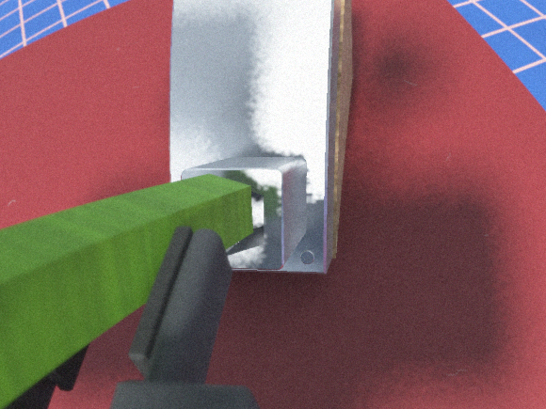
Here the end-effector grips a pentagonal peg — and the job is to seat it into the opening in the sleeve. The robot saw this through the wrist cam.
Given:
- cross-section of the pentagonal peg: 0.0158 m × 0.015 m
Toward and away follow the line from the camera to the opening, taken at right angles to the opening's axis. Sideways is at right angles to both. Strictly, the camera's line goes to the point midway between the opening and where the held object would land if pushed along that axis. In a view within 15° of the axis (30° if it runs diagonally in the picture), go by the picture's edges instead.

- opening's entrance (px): [231, 219]
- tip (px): [222, 210]
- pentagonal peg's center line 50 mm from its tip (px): [80, 274]
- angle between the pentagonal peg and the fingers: 32°
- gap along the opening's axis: 0.0061 m

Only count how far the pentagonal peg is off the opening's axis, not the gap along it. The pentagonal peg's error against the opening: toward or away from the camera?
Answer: Toward

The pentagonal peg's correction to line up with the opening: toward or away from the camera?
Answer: Away

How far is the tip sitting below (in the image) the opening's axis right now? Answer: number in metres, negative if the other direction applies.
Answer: -0.0028

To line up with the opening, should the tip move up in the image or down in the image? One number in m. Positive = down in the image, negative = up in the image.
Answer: 0.0028

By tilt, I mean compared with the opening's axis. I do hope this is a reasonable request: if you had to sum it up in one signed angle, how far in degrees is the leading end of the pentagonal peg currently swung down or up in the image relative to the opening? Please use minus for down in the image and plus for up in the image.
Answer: -3°

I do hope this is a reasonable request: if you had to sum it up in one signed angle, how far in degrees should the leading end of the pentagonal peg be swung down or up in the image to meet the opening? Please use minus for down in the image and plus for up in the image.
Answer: +3°

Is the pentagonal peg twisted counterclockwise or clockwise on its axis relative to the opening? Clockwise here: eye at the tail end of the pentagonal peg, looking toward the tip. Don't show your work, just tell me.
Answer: counterclockwise

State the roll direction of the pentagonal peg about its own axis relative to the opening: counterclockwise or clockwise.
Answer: counterclockwise

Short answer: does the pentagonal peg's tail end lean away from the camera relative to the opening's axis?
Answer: yes

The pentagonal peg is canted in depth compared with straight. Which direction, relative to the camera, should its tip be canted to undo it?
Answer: Away from the camera
